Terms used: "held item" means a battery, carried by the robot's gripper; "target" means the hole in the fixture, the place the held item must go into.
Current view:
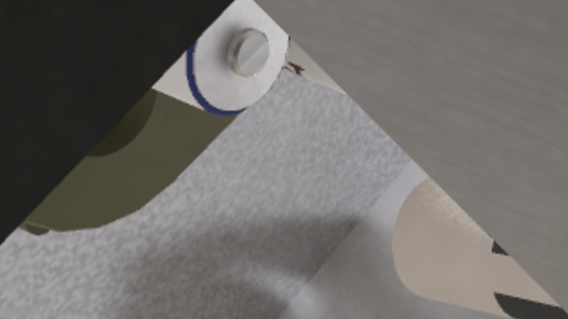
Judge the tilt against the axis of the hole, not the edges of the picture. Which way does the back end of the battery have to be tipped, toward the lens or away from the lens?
Away from the lens

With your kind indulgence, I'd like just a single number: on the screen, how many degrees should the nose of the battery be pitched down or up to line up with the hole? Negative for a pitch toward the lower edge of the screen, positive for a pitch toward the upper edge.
+9.0°

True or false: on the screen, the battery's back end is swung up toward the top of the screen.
True

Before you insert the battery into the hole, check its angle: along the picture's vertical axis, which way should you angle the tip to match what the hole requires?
Up

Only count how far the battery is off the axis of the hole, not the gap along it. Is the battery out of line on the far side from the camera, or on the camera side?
On the far side from the camera, 0.7 mm.

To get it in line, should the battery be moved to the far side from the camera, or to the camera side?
To the camera side, 0.7 mm.
